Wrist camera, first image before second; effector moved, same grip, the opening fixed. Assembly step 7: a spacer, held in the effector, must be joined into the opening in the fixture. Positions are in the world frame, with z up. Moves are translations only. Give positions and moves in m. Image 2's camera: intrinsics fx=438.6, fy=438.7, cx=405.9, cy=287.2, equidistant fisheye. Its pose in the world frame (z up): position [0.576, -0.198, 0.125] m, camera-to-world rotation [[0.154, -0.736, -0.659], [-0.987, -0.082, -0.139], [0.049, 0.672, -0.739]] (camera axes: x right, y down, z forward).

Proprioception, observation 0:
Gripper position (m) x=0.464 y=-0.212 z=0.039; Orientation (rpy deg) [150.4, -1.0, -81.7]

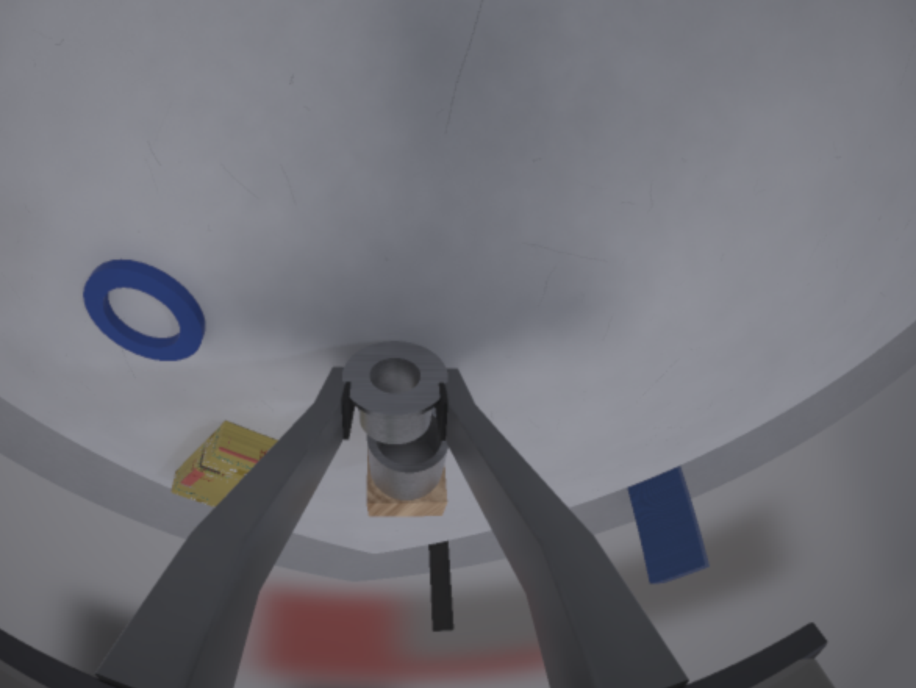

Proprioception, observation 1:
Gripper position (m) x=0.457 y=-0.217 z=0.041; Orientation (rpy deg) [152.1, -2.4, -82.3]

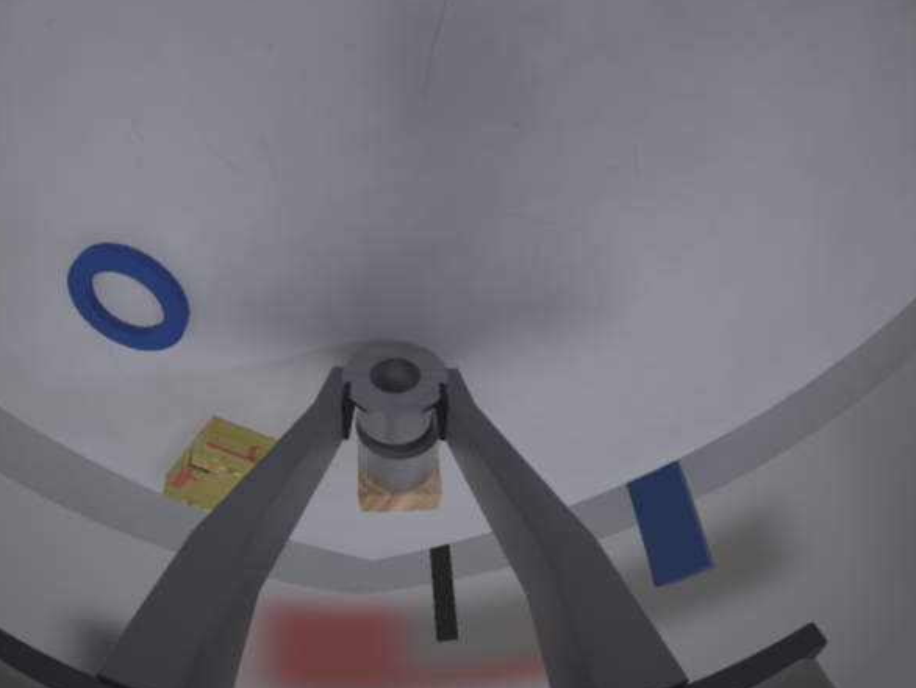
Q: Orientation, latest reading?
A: [152.1, -2.4, -82.3]
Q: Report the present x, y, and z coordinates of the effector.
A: x=0.457 y=-0.217 z=0.041
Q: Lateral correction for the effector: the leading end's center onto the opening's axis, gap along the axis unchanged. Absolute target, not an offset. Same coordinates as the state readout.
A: x=0.457 y=-0.218 z=0.040
